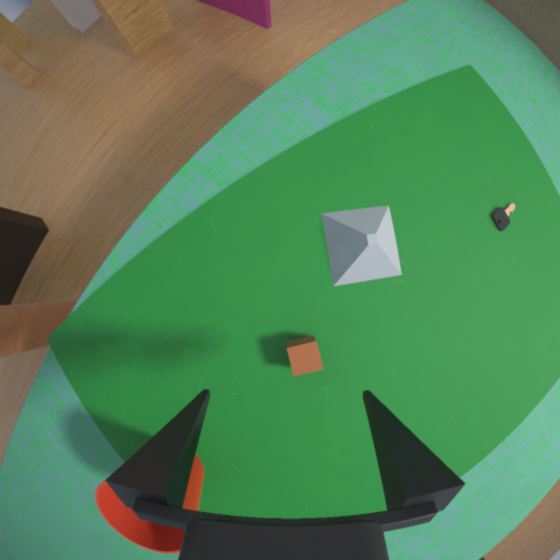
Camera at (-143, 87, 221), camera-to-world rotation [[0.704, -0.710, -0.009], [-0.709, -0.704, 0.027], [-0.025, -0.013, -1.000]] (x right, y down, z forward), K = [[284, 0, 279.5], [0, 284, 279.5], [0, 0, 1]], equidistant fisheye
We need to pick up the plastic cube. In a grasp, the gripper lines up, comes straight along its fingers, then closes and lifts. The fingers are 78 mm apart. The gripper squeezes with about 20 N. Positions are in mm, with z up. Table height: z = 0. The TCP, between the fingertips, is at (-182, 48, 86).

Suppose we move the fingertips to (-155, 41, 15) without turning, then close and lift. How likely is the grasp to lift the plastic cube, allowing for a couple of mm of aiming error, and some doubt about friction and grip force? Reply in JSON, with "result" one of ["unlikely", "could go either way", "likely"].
{"result": "could go either way"}
